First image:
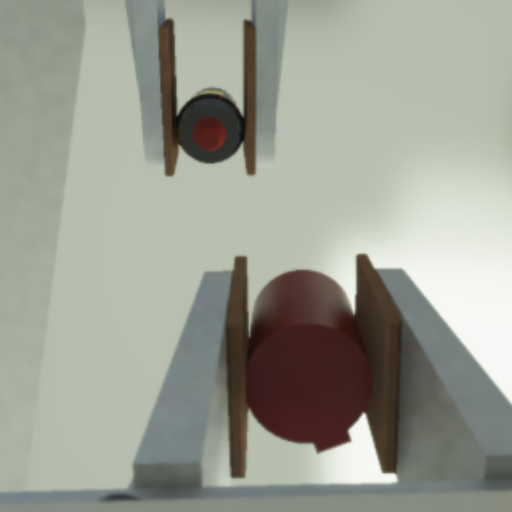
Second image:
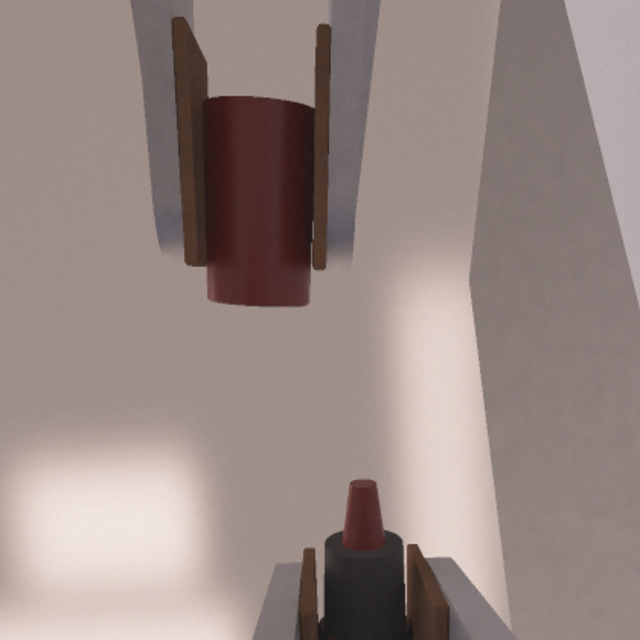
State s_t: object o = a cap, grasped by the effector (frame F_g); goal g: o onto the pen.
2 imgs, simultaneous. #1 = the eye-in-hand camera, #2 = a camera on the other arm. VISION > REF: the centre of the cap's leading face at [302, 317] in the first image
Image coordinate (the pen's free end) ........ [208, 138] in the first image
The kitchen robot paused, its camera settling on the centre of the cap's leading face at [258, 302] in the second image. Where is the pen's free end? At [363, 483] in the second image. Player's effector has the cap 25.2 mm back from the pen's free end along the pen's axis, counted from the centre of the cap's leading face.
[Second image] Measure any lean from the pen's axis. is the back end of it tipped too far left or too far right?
right
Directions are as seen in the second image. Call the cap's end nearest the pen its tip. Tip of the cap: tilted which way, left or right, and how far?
5° to the left
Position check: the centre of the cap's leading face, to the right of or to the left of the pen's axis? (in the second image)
Left
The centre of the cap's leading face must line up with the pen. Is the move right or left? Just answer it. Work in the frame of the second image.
Right
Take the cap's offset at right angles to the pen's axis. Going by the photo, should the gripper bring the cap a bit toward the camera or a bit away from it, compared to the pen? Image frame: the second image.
A bit toward the camera, 31 mm.
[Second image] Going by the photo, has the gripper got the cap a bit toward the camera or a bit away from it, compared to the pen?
A bit away from the camera, 31 mm.
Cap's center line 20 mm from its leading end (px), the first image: [305, 358]
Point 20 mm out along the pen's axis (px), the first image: [207, 147]
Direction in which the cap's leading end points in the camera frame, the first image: [-0.01, -0.23, 0.97]
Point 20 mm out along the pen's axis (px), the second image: [361, 352]
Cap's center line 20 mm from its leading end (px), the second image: [259, 177]
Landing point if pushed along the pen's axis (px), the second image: [268, 438]
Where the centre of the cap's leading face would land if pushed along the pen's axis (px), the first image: [289, 280]
